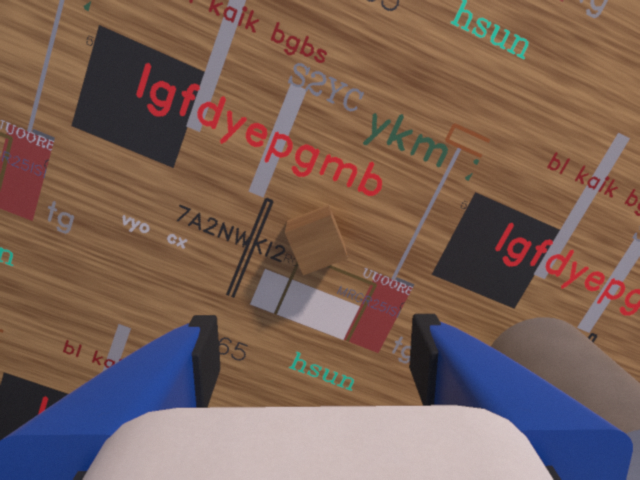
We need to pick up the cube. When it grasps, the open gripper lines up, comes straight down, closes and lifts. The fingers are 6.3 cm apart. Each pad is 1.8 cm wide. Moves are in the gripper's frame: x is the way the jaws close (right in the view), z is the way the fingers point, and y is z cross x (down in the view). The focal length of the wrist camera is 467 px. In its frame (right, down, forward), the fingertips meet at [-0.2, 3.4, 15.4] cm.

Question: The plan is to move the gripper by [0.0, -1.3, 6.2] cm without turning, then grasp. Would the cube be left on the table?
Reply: No.

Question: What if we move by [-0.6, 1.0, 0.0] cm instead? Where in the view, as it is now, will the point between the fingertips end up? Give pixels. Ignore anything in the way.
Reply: [298, 368]
